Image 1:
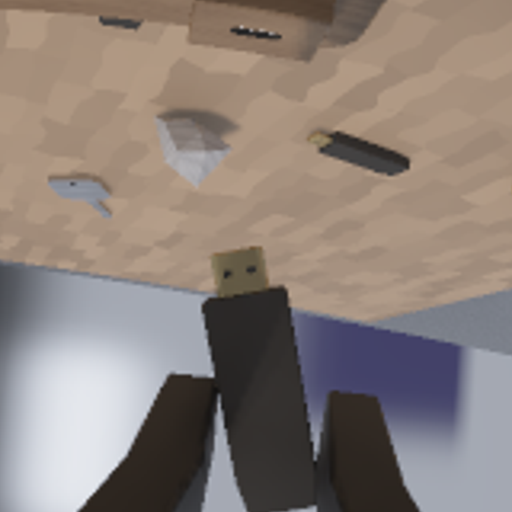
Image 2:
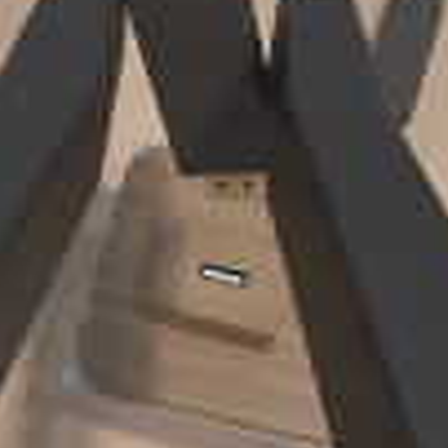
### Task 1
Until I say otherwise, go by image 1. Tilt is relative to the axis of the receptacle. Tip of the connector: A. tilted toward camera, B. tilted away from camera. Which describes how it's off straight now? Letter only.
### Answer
A

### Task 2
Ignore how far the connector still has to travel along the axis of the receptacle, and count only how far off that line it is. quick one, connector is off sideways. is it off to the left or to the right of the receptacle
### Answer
to the right

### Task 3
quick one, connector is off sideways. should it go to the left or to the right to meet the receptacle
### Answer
to the left

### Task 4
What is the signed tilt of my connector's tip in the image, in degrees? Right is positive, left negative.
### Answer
-17°

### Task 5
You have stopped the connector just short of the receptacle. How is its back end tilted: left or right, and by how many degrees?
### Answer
Right, 17°
